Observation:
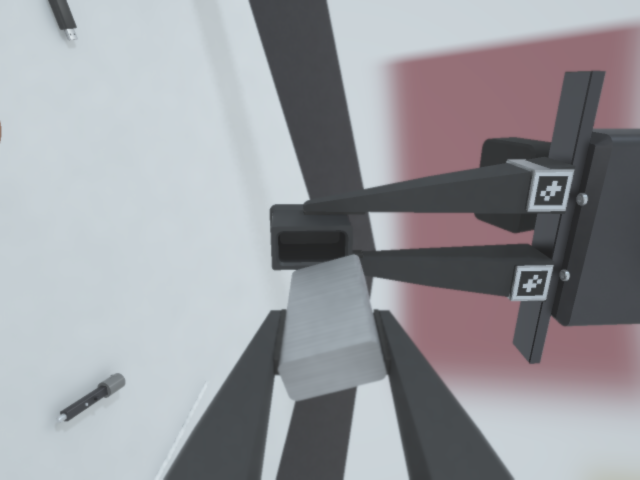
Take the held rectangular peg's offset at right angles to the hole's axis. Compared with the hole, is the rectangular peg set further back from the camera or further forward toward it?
Further back

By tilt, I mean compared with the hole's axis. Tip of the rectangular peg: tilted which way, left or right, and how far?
3° to the right

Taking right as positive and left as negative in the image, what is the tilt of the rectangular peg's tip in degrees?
3°

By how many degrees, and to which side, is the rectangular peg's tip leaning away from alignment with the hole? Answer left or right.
3 degrees, right

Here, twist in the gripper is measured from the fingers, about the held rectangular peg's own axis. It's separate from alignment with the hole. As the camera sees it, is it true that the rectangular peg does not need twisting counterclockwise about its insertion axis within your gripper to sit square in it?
Yes

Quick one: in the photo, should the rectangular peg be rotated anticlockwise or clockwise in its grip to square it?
It should be rotated clockwise in its grip.

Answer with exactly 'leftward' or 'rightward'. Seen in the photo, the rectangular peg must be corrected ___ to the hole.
leftward

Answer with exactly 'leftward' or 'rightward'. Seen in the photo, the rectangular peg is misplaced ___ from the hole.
rightward

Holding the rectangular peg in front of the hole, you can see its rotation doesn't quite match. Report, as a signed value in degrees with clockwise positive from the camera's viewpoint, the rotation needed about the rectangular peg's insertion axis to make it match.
+17 degrees

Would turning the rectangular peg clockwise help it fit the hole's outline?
Yes.
